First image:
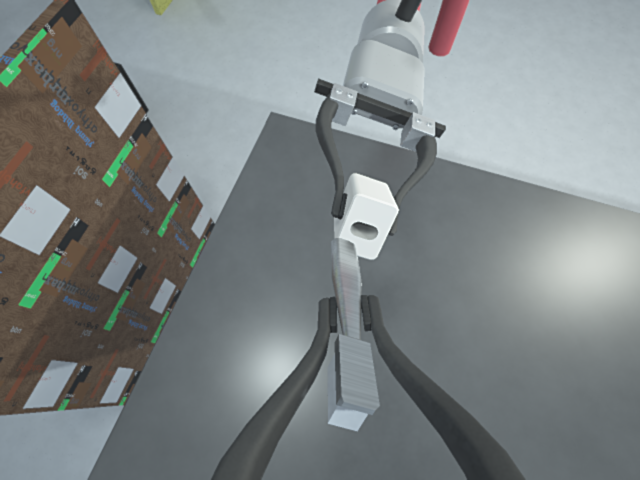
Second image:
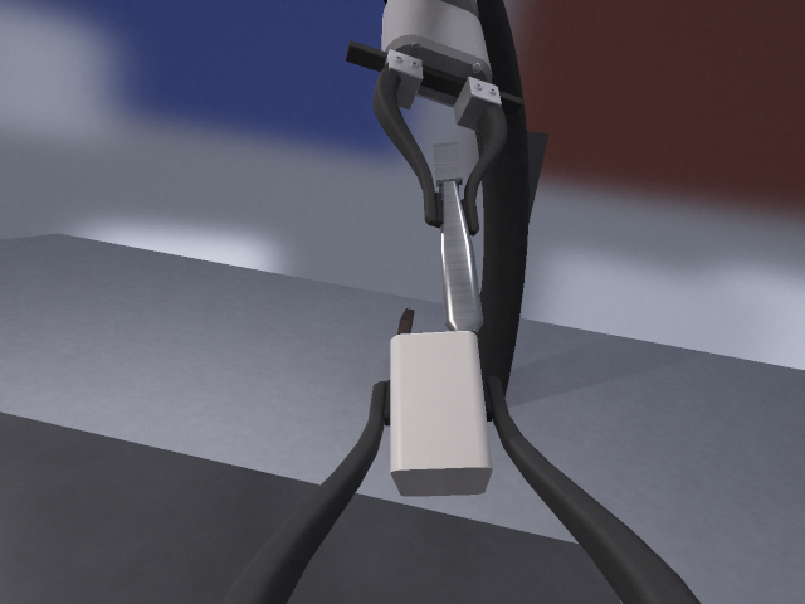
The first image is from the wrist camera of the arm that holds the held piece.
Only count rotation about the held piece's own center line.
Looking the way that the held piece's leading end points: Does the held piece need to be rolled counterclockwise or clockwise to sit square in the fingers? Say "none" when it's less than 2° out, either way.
counterclockwise
